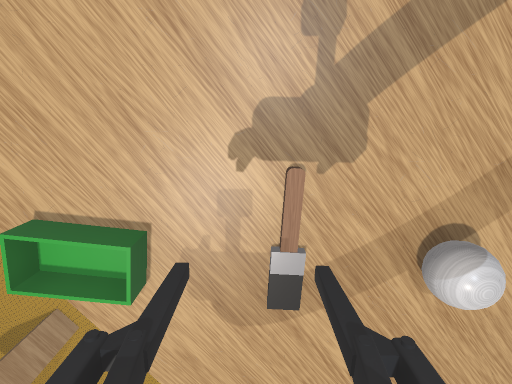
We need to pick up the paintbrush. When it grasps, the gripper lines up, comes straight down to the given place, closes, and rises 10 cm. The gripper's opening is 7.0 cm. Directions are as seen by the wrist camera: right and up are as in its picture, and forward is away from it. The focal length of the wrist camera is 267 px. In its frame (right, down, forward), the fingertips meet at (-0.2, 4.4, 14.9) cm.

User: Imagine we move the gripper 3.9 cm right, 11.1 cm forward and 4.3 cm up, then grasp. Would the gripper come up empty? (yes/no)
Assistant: yes

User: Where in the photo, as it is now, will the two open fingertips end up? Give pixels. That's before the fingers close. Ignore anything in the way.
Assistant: (257, 192) and (329, 194)

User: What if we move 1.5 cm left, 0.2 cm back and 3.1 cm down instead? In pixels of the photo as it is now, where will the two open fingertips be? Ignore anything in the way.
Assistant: (160, 326) and (287, 329)

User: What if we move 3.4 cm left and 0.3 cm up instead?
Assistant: (128, 265) and (253, 268)
